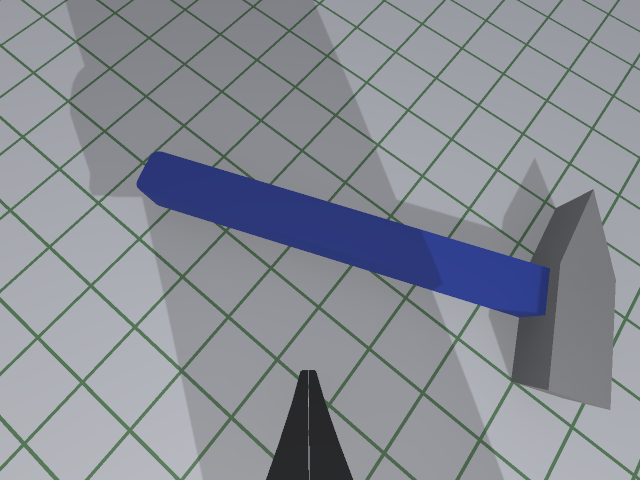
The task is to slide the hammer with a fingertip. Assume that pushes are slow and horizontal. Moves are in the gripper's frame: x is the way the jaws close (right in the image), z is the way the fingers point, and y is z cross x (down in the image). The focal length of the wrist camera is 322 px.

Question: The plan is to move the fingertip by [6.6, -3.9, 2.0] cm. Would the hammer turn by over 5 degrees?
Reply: Yes.

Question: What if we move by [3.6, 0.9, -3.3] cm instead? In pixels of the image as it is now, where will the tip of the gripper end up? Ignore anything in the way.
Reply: [438, 473]
